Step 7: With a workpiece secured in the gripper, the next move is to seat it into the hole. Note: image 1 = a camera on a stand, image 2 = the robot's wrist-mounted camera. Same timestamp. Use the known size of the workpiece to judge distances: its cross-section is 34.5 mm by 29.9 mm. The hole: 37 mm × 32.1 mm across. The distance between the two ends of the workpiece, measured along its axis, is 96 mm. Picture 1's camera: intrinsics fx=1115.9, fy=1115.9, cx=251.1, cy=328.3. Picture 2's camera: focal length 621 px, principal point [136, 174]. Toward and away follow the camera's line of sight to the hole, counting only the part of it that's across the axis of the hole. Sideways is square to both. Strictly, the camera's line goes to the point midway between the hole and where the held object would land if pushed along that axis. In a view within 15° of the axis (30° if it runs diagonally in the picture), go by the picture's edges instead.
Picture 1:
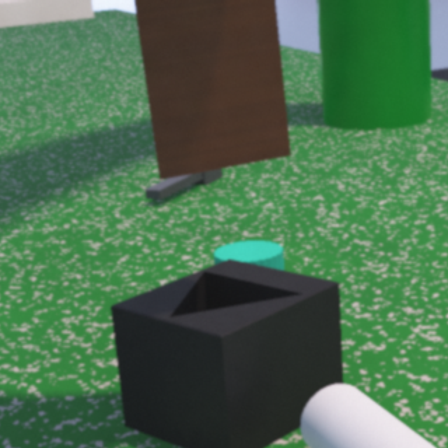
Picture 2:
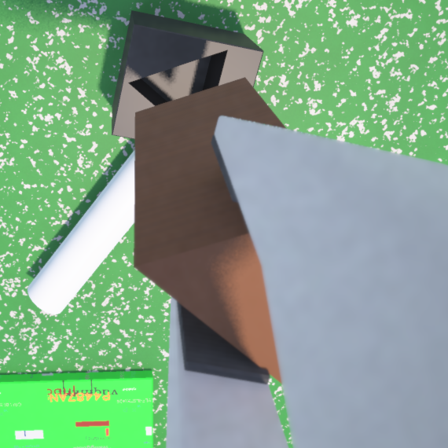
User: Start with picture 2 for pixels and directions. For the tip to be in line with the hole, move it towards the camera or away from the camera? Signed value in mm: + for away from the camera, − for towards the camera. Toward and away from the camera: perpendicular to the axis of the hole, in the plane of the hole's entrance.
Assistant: 0

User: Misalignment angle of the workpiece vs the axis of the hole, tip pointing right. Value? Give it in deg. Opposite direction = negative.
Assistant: 1

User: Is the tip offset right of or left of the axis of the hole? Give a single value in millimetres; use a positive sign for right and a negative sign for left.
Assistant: 0

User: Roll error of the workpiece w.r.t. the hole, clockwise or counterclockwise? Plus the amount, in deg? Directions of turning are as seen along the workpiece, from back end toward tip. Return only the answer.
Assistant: 0°

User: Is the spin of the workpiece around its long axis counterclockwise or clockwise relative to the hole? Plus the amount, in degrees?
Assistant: 0°

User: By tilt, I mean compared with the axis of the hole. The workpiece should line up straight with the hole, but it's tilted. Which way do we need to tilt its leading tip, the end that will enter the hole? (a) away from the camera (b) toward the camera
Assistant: b

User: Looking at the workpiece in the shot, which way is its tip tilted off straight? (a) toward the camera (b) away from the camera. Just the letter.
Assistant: b
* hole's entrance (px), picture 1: [225, 293]
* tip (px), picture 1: [215, 160]
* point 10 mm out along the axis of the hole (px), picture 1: [223, 258]
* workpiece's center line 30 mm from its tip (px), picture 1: [200, 41]
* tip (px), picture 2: [198, 125]
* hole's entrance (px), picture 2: [186, 94]
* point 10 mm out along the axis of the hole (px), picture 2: [189, 101]
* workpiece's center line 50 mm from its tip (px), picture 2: [219, 185]
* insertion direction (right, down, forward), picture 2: [-0.03, -0.38, 0.92]
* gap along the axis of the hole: 37 mm
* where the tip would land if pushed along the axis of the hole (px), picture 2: [186, 94]
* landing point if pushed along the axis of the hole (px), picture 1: [225, 293]
